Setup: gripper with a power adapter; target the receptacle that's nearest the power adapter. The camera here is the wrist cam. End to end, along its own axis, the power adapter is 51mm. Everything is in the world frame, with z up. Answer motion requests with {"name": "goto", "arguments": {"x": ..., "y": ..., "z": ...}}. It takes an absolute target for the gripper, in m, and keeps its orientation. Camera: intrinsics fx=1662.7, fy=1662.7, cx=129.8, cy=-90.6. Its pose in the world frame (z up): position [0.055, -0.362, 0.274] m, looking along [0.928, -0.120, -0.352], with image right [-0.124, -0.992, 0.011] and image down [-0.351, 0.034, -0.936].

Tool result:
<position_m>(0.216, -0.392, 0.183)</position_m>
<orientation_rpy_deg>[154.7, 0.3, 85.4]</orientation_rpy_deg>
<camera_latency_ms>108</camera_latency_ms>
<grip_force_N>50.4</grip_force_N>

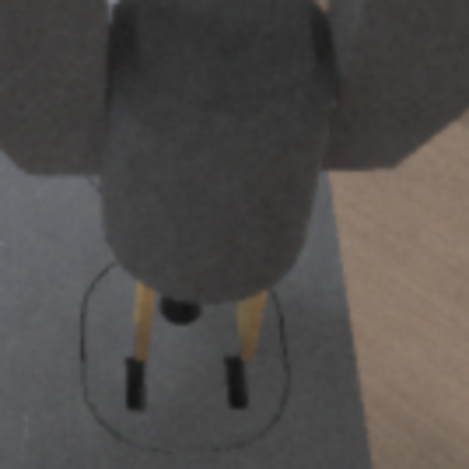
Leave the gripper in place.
{"name": "goto", "arguments": {"x": 0.216, "y": -0.392, "z": 0.183}}
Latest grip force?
50.4 N
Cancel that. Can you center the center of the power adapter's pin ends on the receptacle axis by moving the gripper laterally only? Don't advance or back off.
{"name": "goto", "arguments": {"x": 0.216, "y": -0.392, "z": 0.183}}
